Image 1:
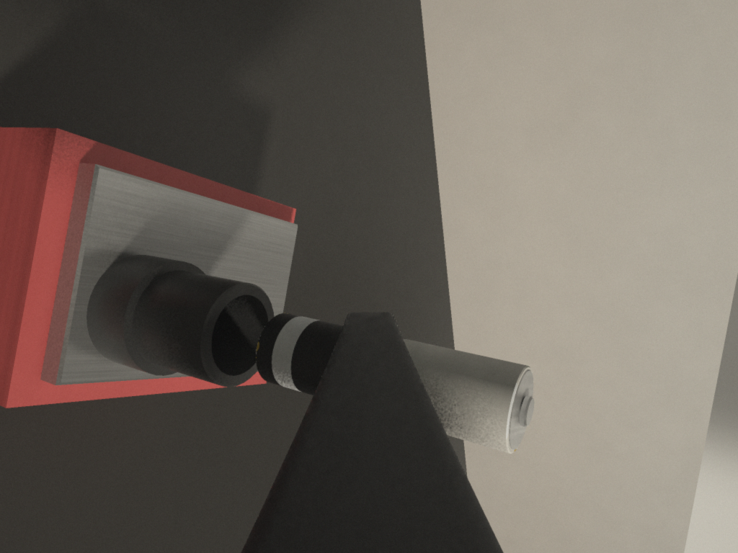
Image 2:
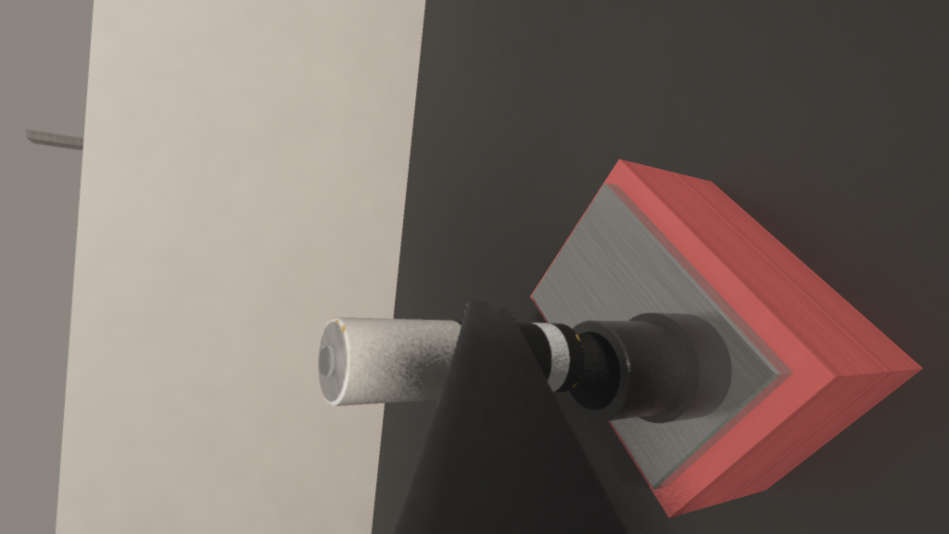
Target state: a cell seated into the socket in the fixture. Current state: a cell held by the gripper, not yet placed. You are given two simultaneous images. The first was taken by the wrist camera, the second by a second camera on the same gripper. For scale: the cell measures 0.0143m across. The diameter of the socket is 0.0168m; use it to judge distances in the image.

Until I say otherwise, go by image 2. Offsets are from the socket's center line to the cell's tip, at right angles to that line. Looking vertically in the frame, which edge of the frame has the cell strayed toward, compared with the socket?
The top edge

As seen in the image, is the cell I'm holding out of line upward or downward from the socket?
upward

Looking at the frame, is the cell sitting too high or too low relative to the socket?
Too high

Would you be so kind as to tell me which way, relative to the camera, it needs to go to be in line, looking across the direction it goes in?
Toward the camera
